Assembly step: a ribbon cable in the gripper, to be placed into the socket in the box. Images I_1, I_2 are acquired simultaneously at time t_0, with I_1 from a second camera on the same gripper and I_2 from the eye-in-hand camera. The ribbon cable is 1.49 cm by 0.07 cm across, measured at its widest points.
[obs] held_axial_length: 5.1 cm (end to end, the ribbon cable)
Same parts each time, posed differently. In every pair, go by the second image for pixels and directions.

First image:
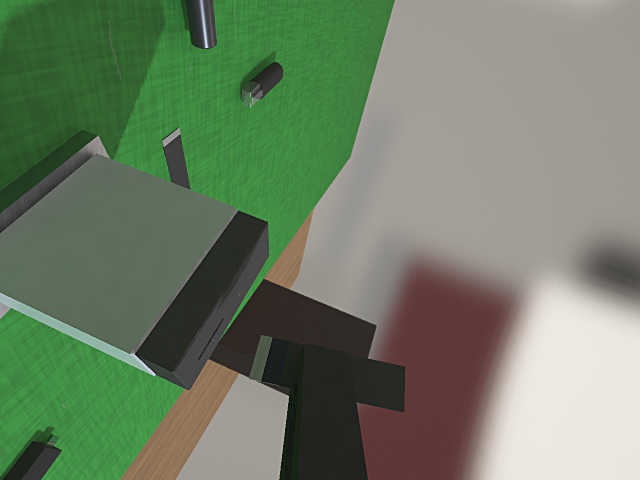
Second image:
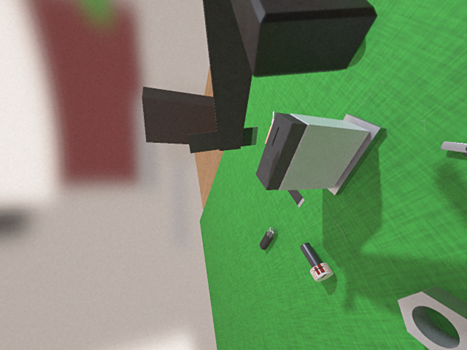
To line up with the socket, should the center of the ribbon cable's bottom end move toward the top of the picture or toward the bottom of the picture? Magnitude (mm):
up, 0.3 mm
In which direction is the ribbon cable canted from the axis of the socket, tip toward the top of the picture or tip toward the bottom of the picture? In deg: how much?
up, 10°
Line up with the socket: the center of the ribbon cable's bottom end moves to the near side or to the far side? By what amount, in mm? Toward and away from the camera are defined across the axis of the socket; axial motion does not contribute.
near side, 0.1 mm
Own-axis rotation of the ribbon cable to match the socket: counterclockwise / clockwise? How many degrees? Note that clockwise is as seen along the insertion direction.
counterclockwise, 2°
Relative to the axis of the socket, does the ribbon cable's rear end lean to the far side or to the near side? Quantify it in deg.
far side, 6°
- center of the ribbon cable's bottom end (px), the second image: (256, 135)
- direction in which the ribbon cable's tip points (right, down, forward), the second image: [0.97, -0.16, 0.20]

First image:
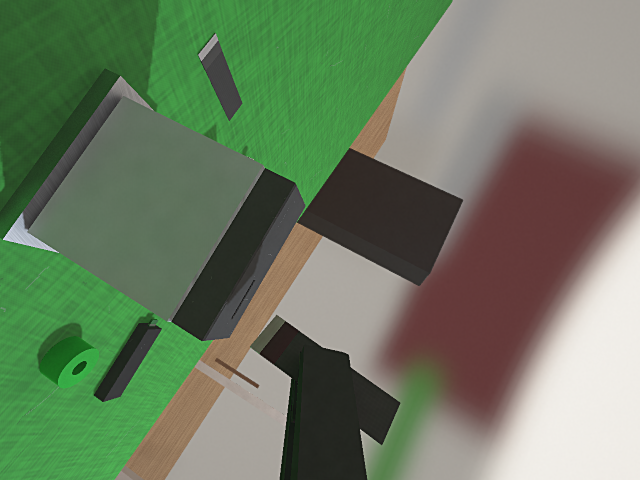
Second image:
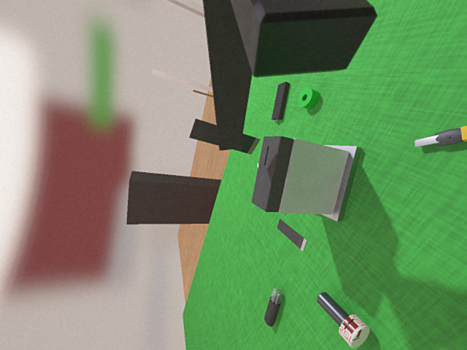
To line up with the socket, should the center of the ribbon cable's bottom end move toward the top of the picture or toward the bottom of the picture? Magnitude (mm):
down, 5.4 mm
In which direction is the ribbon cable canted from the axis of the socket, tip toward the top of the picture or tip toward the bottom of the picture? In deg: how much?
down, 5°
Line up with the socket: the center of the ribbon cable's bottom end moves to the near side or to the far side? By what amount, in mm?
far side, 1.3 mm
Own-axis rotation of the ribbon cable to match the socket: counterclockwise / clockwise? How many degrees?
counterclockwise, 33°
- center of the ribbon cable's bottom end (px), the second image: (255, 147)
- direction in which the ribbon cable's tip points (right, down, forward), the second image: [0.90, 0.18, 0.40]

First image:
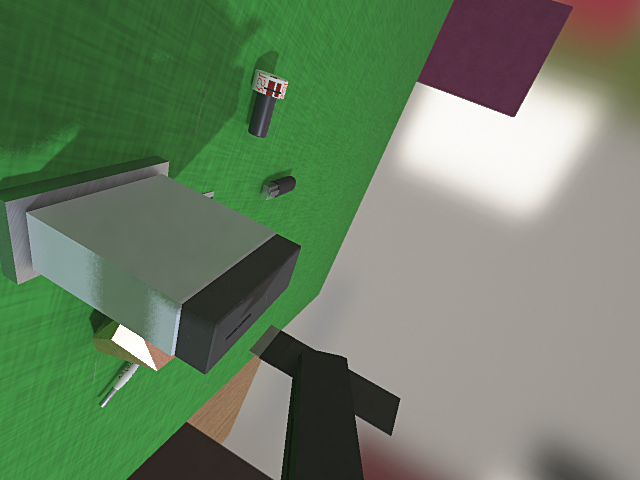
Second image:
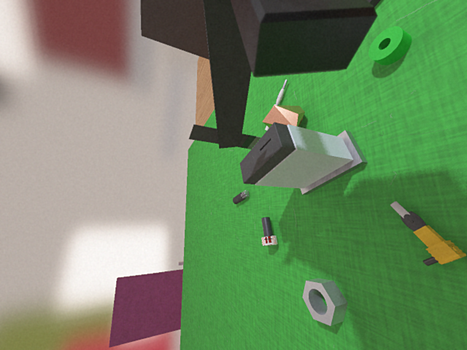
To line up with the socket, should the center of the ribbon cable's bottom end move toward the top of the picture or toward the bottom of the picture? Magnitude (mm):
0.0 mm
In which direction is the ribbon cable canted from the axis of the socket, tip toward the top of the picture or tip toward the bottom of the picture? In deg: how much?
0°
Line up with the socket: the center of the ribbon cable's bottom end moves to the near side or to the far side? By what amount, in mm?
0.0 mm
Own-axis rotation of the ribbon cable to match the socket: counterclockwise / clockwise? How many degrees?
0°
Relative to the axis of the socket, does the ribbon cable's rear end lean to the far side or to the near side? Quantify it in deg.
0°
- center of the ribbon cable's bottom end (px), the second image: (255, 143)
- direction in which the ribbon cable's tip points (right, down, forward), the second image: [0.91, 0.08, 0.40]
